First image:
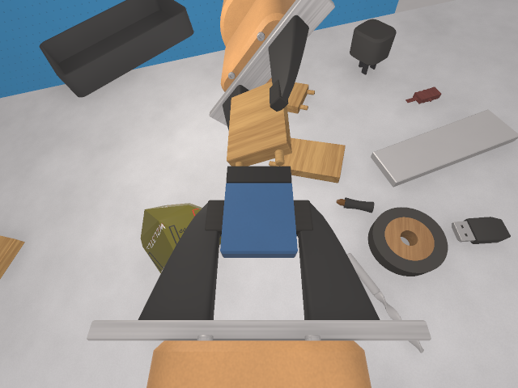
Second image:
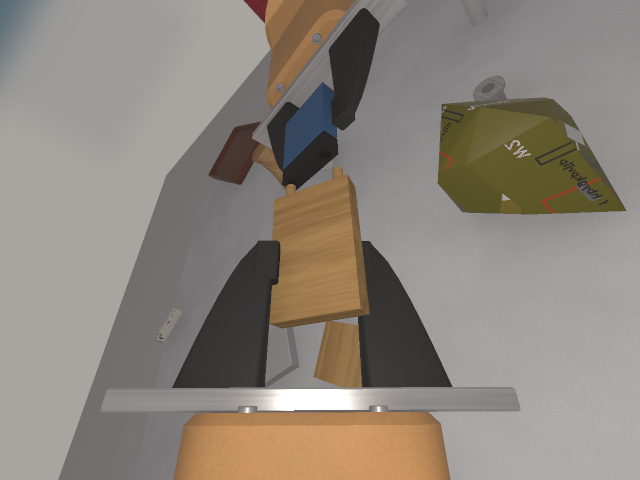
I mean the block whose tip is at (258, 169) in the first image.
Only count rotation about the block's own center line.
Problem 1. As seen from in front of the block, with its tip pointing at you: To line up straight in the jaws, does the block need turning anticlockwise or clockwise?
Anticlockwise

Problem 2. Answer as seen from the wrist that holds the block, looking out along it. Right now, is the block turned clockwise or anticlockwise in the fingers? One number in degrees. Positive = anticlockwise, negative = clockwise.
28

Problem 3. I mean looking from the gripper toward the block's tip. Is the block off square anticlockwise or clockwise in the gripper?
Anticlockwise

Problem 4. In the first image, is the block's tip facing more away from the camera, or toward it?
Toward

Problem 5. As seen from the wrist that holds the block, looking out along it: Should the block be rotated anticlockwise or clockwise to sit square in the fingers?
Clockwise
